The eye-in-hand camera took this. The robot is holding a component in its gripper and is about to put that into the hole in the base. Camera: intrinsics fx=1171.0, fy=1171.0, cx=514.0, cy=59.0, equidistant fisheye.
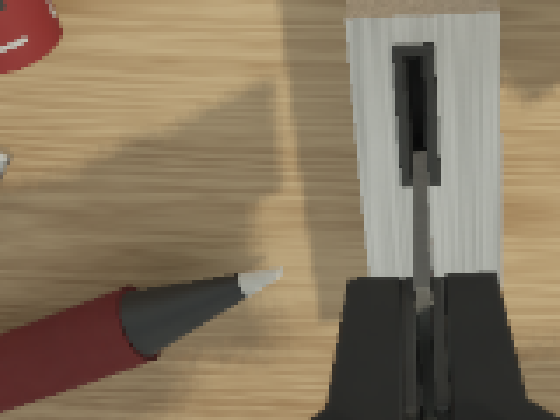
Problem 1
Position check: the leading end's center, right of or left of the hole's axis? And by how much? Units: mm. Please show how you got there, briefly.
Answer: Leading end at (423, 216), hole at (417, 120)
Gap along the axis ≈ 25.5 mm
Pushed straight in, it lands at (420, 122)
Its miss has a component of 3.4 px right
Scale that way ≈ 5.87 px/mm
Offset = 3.4 / 5.87 = 0.6 mm
Final answer: 0.6 mm right

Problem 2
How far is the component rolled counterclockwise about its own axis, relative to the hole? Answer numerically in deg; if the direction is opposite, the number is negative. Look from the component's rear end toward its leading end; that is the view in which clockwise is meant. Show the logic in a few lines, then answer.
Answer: Across its leading end, its midline runs from (416, 217) to (430, 216)
Matched to the hole, that would run from (416, 217) to (430, 216)
So it's rolled about 0°
Final answer: 0
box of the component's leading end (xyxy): [412, 150, 433, 278]
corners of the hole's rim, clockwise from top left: (406, 59), (421, 58), (427, 176), (413, 177)
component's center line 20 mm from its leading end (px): (425, 300)
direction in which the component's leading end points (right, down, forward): [-0.08, -0.47, 0.88]
